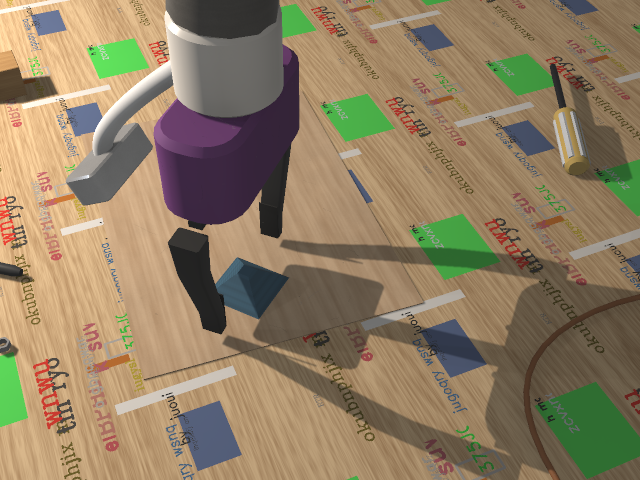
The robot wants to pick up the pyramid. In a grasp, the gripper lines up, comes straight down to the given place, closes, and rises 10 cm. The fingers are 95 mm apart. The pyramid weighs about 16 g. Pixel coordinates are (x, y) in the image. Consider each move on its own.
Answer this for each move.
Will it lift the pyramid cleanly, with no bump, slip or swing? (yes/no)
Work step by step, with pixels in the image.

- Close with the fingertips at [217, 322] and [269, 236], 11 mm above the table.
Way in: clear.
The fingers overlap it by 8 mm from their tips.
They meet a corner or a slope.
That's too steep for friction to hold.
Answer: no

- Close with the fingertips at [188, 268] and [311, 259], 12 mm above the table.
Way in: clear.
The fingers overlap it by 6 mm from their tips.
They meet a corner or a slope.
That's too steep for friction to hold.
Answer: no
